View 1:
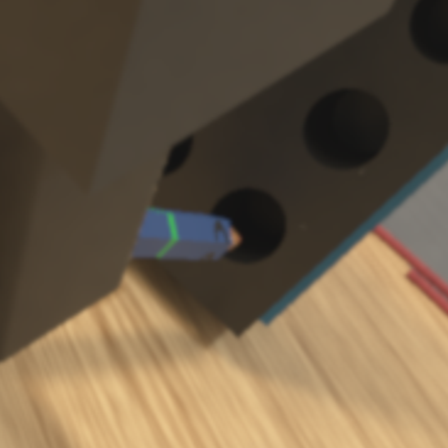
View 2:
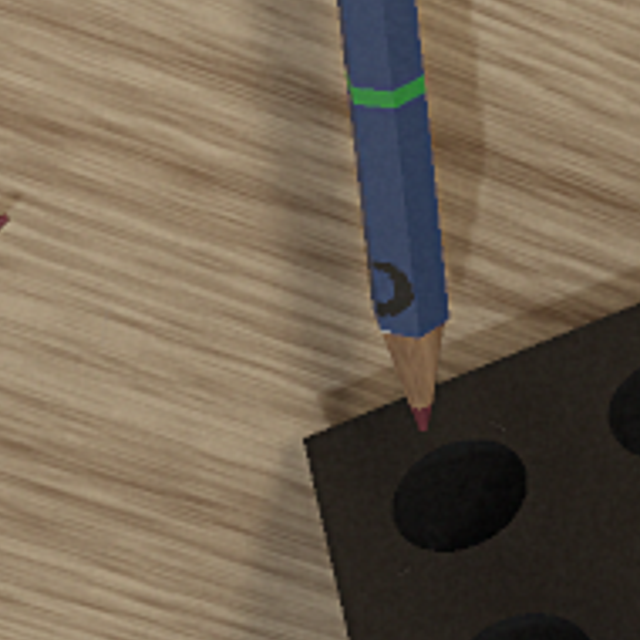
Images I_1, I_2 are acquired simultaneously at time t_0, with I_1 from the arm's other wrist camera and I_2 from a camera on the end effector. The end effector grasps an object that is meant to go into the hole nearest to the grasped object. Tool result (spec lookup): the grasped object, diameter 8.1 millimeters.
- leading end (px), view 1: (238, 239)
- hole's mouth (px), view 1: (246, 226)
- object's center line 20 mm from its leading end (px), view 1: (196, 236)
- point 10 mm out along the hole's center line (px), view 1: (235, 233)
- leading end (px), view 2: (423, 428)
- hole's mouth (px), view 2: (459, 493)
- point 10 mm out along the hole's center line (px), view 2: (428, 413)
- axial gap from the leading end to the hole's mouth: 8 mm
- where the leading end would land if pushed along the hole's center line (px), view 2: (447, 490)
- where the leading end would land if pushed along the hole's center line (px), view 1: (246, 234)
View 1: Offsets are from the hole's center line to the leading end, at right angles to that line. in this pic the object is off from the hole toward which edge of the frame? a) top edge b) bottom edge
b
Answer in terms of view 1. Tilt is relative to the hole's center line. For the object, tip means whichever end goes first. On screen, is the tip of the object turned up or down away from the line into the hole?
down
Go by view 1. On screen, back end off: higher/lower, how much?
Higher, 9°
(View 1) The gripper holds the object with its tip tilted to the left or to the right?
The tip is tilted to the right.
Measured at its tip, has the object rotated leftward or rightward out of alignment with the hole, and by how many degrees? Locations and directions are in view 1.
Rightward, 9°
